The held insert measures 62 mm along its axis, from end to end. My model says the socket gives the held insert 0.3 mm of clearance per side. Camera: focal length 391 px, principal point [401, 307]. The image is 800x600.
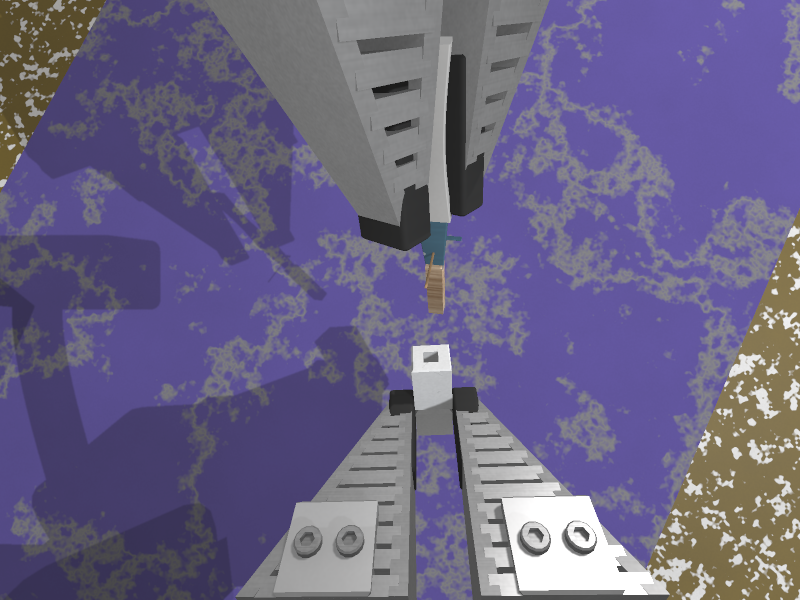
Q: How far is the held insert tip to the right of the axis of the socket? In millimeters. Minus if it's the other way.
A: 2
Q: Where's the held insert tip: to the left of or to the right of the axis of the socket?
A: Right
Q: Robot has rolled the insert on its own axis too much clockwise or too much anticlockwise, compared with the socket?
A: clockwise
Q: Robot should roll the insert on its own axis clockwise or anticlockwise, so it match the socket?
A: anticlockwise
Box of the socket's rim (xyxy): [423, 351, 438, 362]
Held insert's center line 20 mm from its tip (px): [434, 255]
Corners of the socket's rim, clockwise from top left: [423, 352], [437, 351], [438, 361], [423, 362]
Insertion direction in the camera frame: [0.09, 0.82, 0.57]
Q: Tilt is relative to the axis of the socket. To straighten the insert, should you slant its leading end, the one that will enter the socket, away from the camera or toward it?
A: toward
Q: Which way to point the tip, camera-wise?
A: Toward the camera.
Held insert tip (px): [436, 308]
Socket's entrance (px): [430, 356]
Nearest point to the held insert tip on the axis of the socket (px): [428, 309]
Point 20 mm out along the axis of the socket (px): [427, 298]
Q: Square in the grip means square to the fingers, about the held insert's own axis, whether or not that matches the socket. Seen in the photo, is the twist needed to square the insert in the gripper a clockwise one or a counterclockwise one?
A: It's a clockwise twist.
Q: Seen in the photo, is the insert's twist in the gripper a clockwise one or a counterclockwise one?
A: It's a counterclockwise twist.
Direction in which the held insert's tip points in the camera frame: [0.10, 0.58, 0.81]
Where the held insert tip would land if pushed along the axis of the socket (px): [438, 355]
